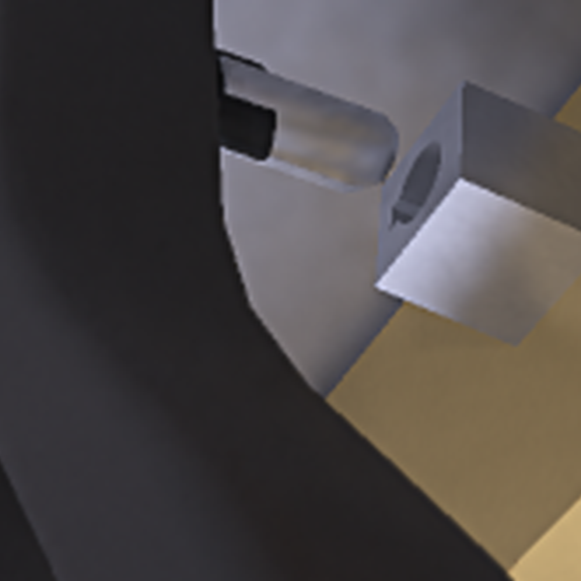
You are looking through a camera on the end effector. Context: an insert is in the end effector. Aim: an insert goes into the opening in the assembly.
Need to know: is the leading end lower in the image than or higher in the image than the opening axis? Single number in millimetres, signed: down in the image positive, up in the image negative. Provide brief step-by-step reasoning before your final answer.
Leading end at (381, 155), opening at (419, 182)
Gap along the axis ≈ 2.1 mm
Pushed straight in, it lands at (417, 170)
Its miss has a component of 10.5 px up in the image
Scale that way ≈ 18.61 px/mm
Offset = 10.5 / 18.61 = 0.6 mm
Answer: -0.6
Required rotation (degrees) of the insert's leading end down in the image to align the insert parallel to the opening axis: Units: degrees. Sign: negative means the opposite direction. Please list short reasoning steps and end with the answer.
Leading end at (381, 155)
10 mm back along its center line: (217, 96)
If it were straight, that would be at (214, 82)
The difference has a component of 12.0 px down in the image
At about 18.84 px/mm, that's 12.0 / 18.84 = 0.6 mm
Its back end leans asin(0.6 / 10) = 3° that way, so its leading end points up in the image
Answer: +3
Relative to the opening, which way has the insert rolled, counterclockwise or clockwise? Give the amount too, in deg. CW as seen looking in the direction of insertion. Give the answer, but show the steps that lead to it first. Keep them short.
Across its leading end, its midline runs from (363, 181) to (400, 128)
Matched to the opening, that would run from (362, 177) to (401, 131)
So it's rolled about 8° counterclockwise
Answer: counterclockwise, 8°
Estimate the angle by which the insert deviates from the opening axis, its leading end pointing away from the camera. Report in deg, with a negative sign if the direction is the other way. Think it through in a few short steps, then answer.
If it were straight, the insert would be seen about 73° from end-on
It's seen about 65° from end-on
Its back end leans 73 - 65 = 8° toward the camera, so its leading end points away from the camera
Answer: +8
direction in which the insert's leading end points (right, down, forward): [0.91, 0.33, 0.26]
